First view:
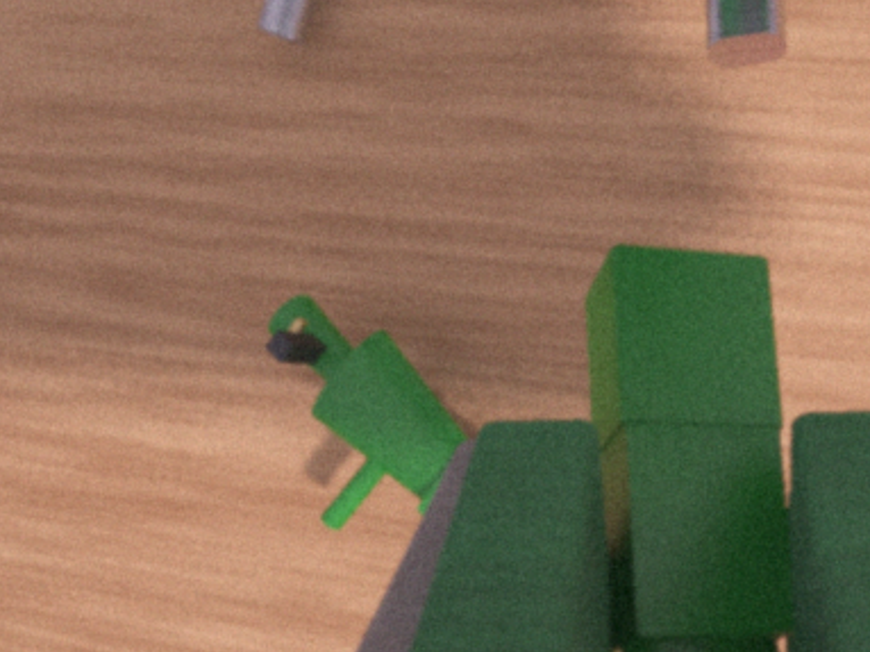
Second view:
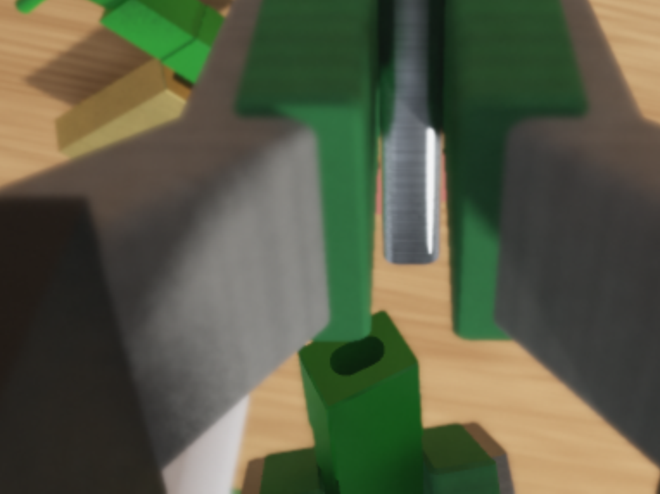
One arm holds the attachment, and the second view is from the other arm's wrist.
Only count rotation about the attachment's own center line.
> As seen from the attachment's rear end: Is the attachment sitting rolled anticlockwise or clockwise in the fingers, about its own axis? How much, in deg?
Clockwise, 18°
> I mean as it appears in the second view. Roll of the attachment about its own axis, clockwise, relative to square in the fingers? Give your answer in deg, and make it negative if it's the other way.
-18
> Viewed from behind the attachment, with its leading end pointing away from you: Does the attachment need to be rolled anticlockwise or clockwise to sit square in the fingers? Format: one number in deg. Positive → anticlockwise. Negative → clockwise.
18
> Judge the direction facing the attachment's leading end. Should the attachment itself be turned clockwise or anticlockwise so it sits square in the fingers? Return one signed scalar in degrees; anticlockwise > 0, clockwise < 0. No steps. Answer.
-18
